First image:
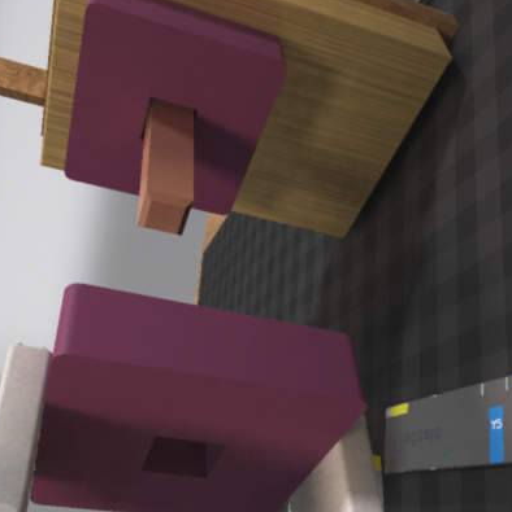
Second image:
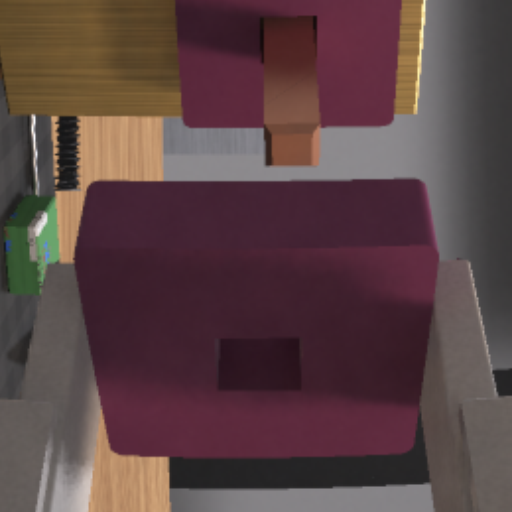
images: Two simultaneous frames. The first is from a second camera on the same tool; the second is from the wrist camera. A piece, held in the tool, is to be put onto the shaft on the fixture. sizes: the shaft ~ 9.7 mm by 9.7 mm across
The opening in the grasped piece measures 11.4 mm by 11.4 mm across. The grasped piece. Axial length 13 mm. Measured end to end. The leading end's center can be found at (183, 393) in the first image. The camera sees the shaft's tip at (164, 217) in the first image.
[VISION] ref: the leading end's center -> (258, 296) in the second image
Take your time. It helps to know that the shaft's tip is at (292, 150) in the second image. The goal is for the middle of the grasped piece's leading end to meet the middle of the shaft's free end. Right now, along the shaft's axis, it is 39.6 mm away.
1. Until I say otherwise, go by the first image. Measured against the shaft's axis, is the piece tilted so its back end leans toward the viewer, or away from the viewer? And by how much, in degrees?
0.0 deg
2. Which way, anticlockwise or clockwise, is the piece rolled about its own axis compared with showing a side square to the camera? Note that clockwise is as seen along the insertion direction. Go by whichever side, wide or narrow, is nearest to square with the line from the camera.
clockwise
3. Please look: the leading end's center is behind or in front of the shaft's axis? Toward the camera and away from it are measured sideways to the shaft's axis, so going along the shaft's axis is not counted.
behind
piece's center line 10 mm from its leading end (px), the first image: (182, 442)
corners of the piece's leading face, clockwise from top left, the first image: (66, 278), (357, 334), (260, 467), (39, 441)
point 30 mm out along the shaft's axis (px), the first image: (159, 327)
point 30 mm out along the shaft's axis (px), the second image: (296, 273)
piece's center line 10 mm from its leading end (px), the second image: (258, 349)
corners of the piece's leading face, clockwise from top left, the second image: (84, 178), (428, 176), (404, 387), (118, 389)
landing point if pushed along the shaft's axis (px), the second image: (259, 127)
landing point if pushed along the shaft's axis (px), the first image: (184, 241)
